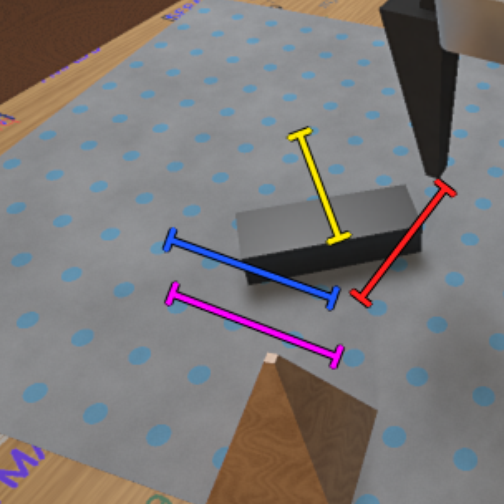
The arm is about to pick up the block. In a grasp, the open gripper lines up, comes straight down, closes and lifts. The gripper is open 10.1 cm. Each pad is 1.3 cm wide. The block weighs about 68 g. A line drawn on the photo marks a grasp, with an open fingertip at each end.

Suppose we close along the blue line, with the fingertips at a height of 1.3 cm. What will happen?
It slips out as the fingers close.
